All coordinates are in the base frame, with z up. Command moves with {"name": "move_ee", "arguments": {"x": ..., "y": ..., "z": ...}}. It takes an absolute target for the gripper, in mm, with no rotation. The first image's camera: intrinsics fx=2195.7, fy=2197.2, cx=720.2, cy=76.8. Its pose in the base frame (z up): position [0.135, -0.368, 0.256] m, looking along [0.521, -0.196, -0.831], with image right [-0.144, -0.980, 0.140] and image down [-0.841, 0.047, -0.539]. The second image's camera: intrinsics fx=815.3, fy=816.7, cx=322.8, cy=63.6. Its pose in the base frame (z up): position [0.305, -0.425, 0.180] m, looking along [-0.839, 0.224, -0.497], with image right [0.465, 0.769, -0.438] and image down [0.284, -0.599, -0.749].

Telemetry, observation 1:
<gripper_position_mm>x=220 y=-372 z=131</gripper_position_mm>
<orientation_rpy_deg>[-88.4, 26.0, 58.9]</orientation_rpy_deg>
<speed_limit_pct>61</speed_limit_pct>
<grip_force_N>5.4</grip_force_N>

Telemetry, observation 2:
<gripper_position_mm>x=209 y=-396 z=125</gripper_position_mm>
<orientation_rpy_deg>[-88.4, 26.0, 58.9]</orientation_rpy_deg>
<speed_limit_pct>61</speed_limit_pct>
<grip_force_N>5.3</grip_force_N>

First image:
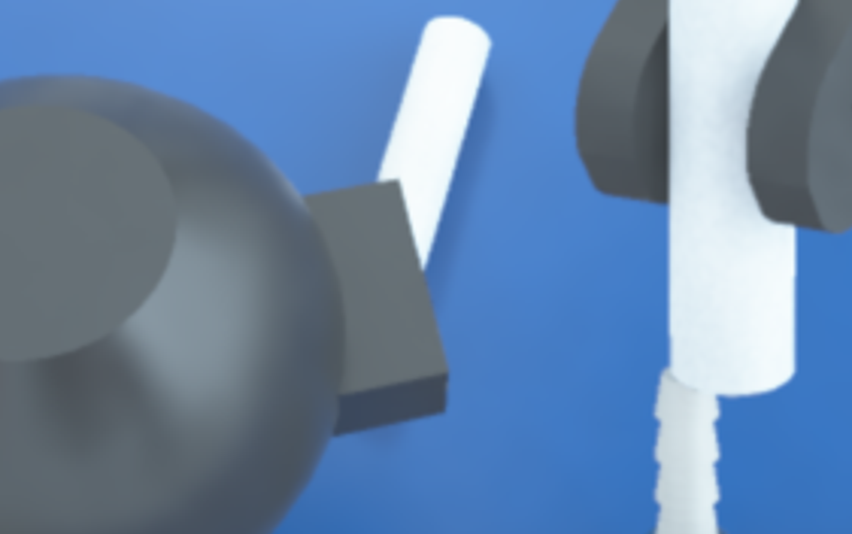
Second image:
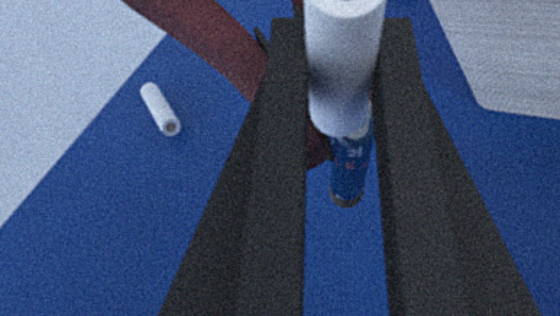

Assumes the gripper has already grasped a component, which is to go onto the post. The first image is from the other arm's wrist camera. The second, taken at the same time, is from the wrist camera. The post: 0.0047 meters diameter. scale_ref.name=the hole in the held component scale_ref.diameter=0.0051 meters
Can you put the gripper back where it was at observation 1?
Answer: {"name": "move_ee", "arguments": {"x": 220, "y": -372, "z": 131}}
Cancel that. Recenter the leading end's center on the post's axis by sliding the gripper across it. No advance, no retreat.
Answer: {"name": "move_ee", "arguments": {"x": 210, "y": -393, "z": 124}}
